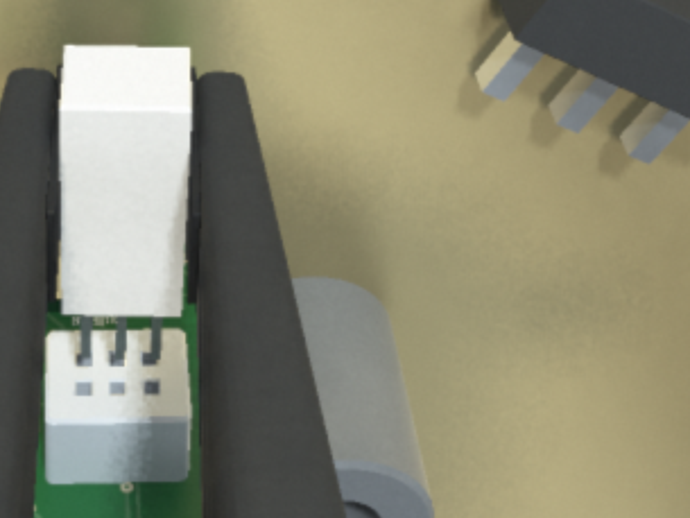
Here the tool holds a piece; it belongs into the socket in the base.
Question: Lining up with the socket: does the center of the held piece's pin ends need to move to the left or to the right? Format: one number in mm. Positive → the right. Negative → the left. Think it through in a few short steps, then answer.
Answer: Tip at (121, 339), socket at (117, 372)
Gap along the axis ≈ 6.3 mm
Pushed straight in, it lands at (120, 381)
Its miss has a component of 3.1 px to the right
Scale that way ≈ 9.61 px/mm
Offset = 3.1 / 9.61 = 0.3 mm
Final answer: -0.3
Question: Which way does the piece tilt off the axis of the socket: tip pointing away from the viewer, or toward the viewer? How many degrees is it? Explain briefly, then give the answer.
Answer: If it were straight, the piece would be seen about 40° from end-on
It's seen about 37° from end-on
Its rear end leans 40 - 37 = 3° toward the viewer, so its tip points away from the viewer
Final answer: 3 degrees away
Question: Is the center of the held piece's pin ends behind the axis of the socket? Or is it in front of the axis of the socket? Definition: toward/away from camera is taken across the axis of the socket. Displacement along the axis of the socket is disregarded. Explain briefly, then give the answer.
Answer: Tip at (121, 339), socket at (117, 372)
Gap along the axis ≈ 6.3 mm
Pushed straight in, it lands at (120, 381)
Its miss has a component of 9.2 px toward the viewer
Scale that way ≈ 8.22 px/mm
Offset = 9.2 / 8.22 = 1.1 mm
Final answer: in front
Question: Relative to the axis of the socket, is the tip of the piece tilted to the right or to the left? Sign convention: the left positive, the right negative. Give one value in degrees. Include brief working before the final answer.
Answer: Tip at (121, 339)
30 mm back along its center line: (125, 125)
If it were straight, that would be at (126, 113)
The difference has a component of 0.5 px to the left
At about 10.87 px/mm, that's 0.5 / 10.87 = 0.0 mm
Its rear end leans asin(0.0 / 30) = 0° that way
Final answer: 0
